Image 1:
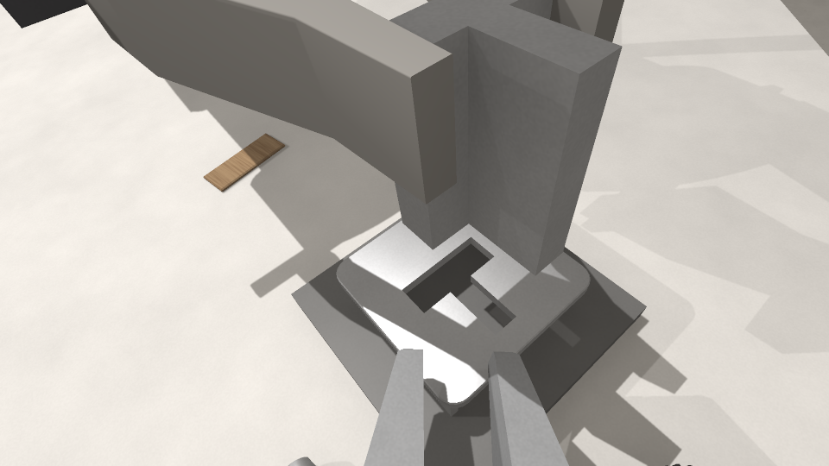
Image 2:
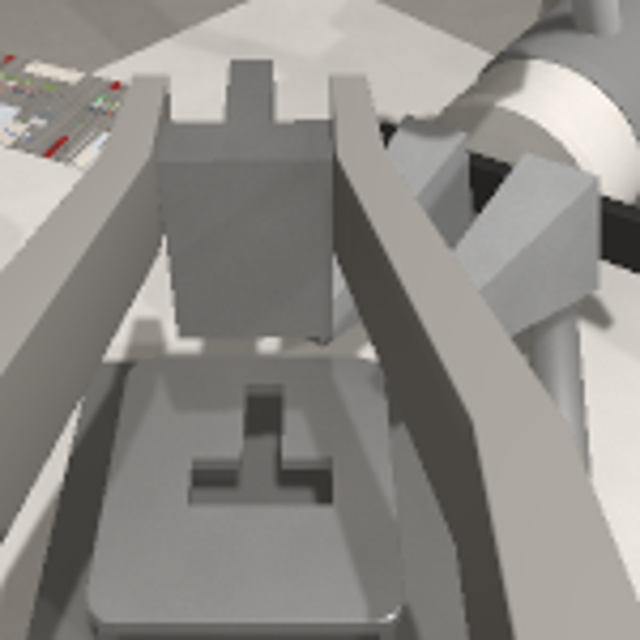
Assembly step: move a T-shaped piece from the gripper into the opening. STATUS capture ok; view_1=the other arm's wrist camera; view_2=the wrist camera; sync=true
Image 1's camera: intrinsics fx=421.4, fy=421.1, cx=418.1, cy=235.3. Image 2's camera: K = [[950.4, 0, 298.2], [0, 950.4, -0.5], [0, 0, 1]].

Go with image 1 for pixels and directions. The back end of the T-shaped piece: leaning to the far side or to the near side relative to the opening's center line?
Far side

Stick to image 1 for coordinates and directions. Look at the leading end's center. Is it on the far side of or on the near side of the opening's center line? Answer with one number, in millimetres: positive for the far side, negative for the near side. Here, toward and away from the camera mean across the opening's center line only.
-5.3
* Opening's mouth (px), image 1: (469, 292)
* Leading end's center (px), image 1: (495, 224)
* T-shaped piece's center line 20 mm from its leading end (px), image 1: (500, 160)
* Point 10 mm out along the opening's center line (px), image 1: (469, 276)
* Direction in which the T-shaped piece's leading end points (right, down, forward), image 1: [0.09, 0.62, 0.78]
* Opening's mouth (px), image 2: (262, 440)
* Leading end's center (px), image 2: (258, 278)
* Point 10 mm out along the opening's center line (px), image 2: (261, 412)
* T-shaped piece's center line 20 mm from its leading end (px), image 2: (254, 211)
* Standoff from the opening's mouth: 44.1 mm
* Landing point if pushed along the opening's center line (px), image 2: (261, 410)
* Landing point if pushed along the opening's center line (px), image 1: (488, 307)

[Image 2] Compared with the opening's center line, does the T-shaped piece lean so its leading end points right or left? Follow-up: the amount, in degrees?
1° right
